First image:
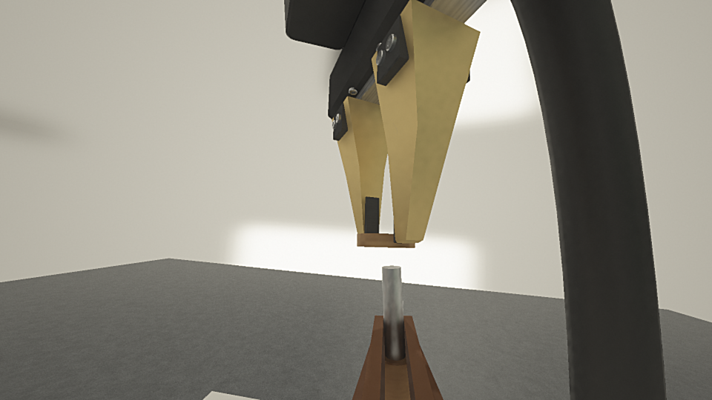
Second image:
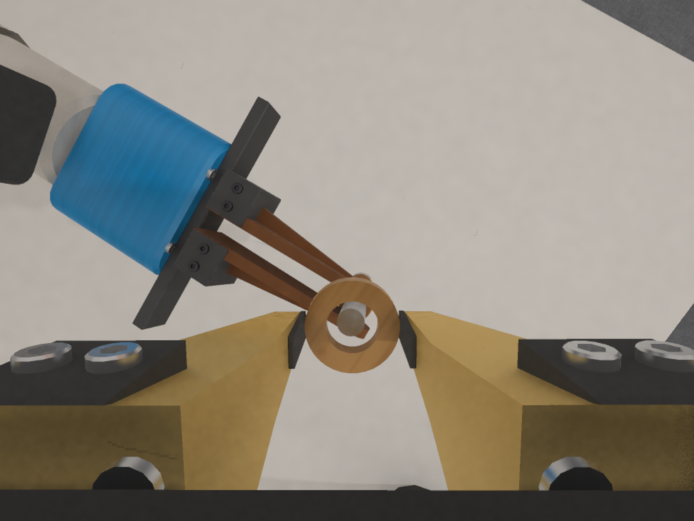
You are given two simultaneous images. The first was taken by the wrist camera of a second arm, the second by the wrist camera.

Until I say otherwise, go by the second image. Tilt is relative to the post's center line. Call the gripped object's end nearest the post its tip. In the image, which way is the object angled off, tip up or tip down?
Tip up

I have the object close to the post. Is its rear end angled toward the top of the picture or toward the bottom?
Bottom

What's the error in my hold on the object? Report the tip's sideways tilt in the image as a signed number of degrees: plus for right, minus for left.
-2.9°

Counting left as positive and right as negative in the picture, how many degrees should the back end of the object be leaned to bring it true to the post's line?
2.9°

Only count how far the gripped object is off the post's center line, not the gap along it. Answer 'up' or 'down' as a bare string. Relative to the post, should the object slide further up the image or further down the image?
down

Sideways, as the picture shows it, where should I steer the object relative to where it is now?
Further left

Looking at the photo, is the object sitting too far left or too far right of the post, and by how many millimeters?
Too far right, 1.0 mm
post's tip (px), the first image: (391, 266)
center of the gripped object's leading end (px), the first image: (385, 247)
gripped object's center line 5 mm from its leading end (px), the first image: (385, 236)
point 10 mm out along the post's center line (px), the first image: (390, 245)
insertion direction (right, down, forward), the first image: [0.03, 0.99, -0.10]
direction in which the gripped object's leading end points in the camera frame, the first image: [-0.02, 0.98, -0.18]
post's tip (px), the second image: (350, 322)
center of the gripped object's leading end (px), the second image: (352, 321)
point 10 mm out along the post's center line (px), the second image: (348, 329)
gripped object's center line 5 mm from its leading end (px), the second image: (352, 326)
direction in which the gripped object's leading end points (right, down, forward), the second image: [0.01, -0.11, 0.99]
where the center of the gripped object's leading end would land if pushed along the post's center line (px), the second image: (353, 316)
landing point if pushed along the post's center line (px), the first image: (386, 267)
